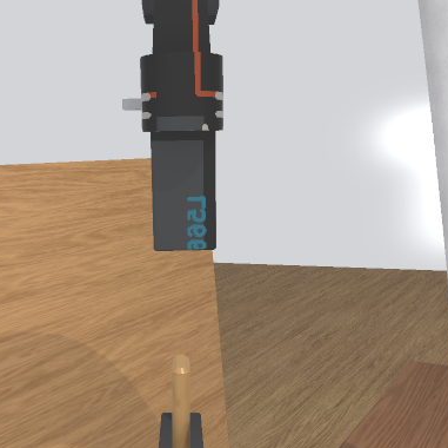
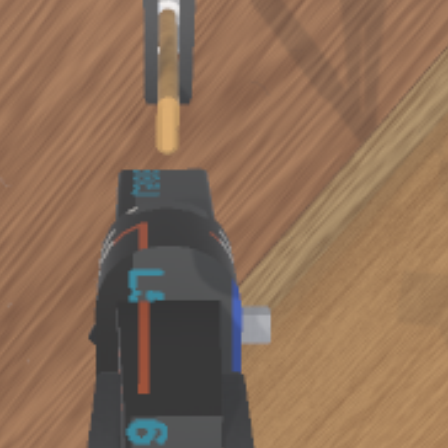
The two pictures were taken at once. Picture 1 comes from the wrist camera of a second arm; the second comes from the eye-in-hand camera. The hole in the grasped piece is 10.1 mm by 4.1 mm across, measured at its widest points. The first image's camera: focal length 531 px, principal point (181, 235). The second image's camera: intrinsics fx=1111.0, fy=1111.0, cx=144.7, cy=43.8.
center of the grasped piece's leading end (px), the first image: (183, 241)
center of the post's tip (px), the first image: (181, 360)
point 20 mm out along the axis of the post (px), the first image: (181, 259)
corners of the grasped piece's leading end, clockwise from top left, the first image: (155, 234), (209, 232), (216, 250), (153, 251)
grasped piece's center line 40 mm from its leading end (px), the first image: (180, 33)
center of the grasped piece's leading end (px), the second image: (163, 232)
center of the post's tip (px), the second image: (167, 128)
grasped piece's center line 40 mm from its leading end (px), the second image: (170, 386)
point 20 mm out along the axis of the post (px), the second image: (168, 183)
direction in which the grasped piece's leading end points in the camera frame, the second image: [0.00, -0.21, 0.98]
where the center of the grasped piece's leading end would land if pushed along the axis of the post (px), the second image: (163, 163)
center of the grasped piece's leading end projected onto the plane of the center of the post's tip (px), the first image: (183, 351)
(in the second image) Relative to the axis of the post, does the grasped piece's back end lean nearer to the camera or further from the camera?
nearer
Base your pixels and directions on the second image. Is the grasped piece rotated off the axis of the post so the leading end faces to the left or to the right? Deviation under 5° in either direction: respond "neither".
neither
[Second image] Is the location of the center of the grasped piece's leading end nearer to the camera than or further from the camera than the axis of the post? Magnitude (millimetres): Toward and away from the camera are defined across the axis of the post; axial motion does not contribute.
further, 5.8 mm
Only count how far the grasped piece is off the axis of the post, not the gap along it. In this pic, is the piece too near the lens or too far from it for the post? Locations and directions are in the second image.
Too far
